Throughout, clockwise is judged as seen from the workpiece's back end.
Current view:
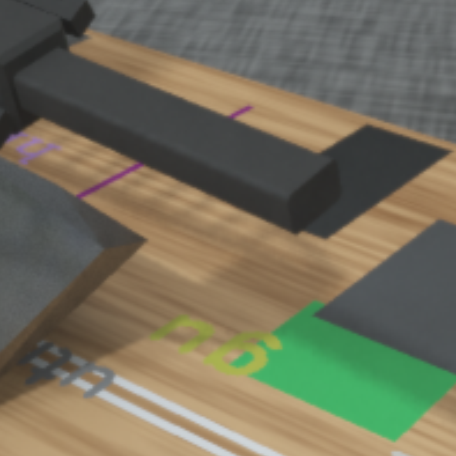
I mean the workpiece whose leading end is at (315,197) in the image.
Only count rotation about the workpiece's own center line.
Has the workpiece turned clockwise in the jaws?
no
